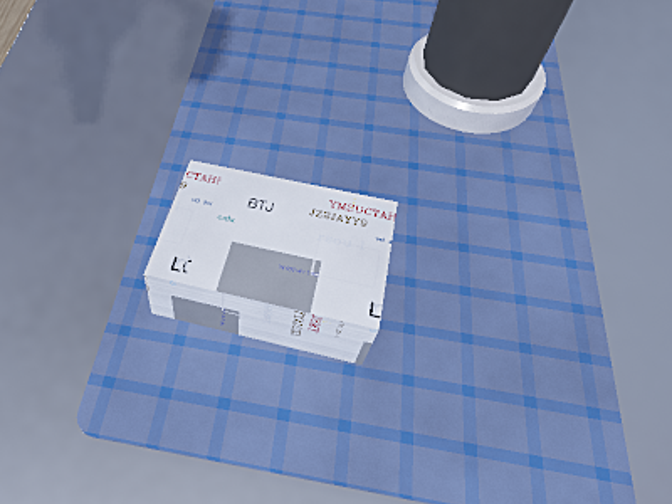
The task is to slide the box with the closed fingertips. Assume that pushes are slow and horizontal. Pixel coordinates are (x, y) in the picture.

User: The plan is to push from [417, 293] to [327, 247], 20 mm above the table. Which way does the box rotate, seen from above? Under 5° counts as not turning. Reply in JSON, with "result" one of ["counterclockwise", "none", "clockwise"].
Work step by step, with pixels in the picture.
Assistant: In the picture, it goes mostly left.
The center of mass is at [272, 258].
The push's line passes above the center of mass.
Pushing left, above the center of mass, turns it counterclockwise.
Answer: {"result": "counterclockwise"}
